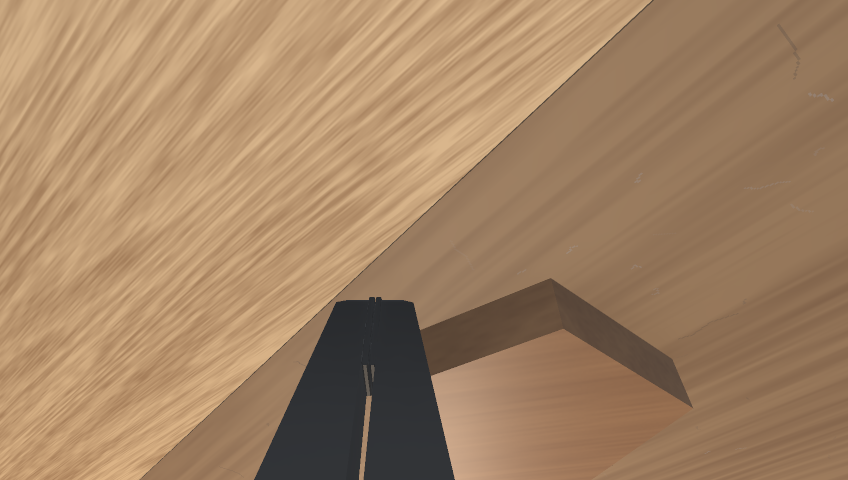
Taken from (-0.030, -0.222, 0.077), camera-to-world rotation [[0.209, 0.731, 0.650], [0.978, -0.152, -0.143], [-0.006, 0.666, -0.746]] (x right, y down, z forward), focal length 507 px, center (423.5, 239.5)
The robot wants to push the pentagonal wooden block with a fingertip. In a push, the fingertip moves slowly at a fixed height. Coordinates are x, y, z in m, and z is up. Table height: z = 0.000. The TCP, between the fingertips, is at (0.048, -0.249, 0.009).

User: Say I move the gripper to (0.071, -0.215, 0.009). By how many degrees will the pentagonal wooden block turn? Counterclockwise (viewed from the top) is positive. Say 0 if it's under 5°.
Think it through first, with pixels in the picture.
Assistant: The push goes from (377, 313) to (550, 360).
In the picture, it goes mostly right.
The center of mass is at (521, 403). Projected to the push's height, it's at (522, 411).
The push's line passes above the center of mass.
Pushing right, above the center of mass, turns it clockwise.
Answer: -30

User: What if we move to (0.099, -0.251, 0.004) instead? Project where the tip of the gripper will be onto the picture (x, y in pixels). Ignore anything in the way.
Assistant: (421, 415)

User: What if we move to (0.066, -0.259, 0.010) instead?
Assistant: (358, 371)

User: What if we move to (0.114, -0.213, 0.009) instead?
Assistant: (565, 446)

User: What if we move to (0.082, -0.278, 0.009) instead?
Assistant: (304, 411)
